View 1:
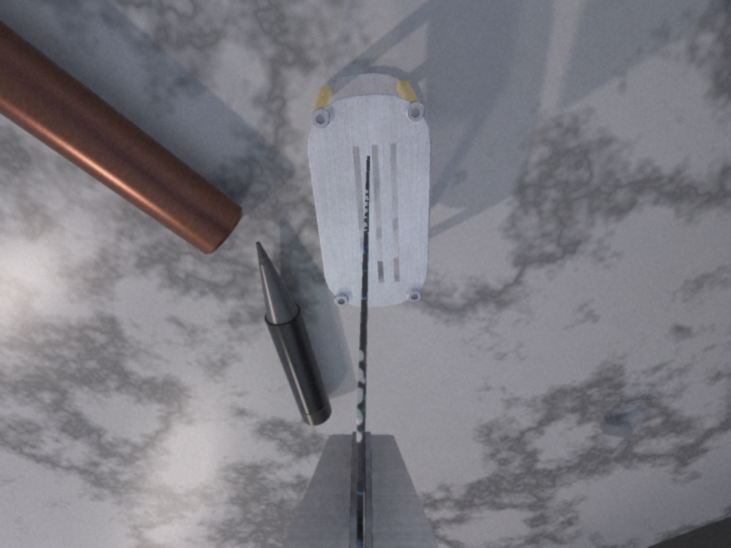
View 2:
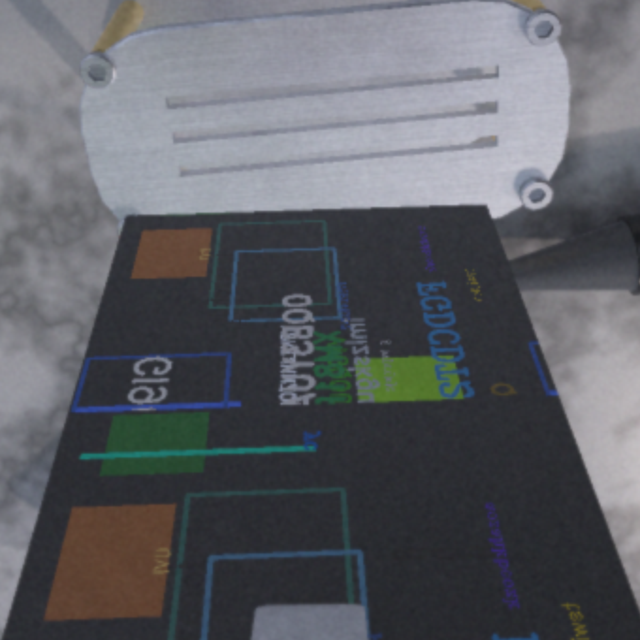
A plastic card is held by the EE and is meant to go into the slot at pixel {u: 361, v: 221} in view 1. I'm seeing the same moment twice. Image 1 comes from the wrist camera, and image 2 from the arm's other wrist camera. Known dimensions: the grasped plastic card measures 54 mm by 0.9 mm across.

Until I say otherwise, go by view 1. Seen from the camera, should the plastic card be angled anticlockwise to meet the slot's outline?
Yes
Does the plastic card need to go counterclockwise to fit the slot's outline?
Yes
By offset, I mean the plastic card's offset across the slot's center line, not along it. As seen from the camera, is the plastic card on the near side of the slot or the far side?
near
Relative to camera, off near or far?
Near
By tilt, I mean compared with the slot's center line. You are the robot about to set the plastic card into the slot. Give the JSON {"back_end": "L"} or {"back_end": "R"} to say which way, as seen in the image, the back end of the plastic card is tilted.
{"back_end": "L"}
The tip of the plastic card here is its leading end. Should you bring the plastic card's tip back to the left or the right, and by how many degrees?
The left, 3°
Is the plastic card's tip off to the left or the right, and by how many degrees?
The right, 3°
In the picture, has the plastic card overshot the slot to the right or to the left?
It has overshot to the right.
